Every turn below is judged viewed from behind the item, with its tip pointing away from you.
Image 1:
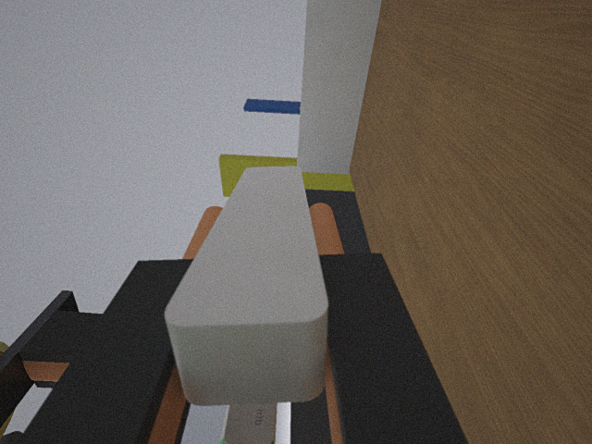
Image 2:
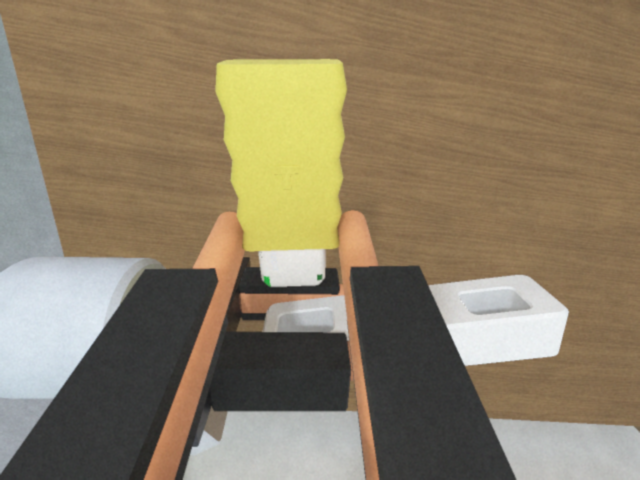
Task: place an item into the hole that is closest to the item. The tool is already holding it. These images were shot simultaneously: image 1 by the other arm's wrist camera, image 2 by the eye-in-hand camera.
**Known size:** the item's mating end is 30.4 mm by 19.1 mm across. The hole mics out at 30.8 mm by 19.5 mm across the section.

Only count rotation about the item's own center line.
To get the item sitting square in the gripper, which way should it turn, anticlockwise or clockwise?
Clockwise

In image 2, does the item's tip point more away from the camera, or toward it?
Away

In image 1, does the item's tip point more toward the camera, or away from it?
Toward
